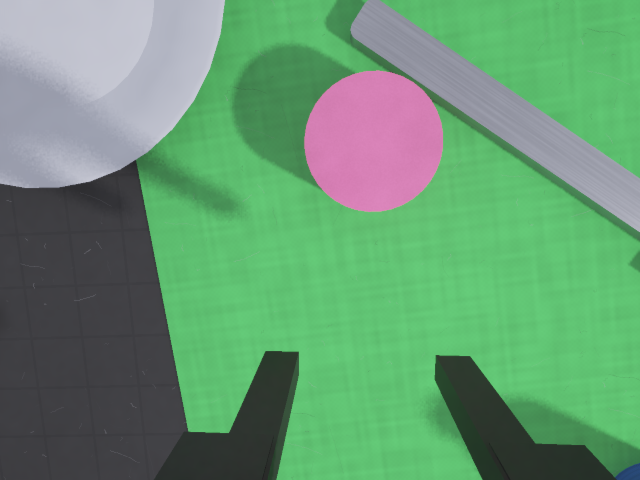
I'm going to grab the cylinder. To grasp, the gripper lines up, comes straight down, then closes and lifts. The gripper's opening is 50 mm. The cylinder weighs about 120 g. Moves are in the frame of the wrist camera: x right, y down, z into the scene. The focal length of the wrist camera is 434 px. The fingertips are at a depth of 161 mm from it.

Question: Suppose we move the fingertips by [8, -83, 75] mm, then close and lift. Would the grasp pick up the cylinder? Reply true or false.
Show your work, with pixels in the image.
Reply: Open fingertips: [321, 172] and [413, 173]
Their height above the table: 10 mm
Way in: a finger hits the cylinder at [426, 179].
Answer: false

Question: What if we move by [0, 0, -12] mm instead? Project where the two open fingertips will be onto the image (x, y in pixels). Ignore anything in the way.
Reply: [297, 372] and [443, 376]

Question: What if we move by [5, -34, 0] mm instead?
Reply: [312, 272] and [448, 274]
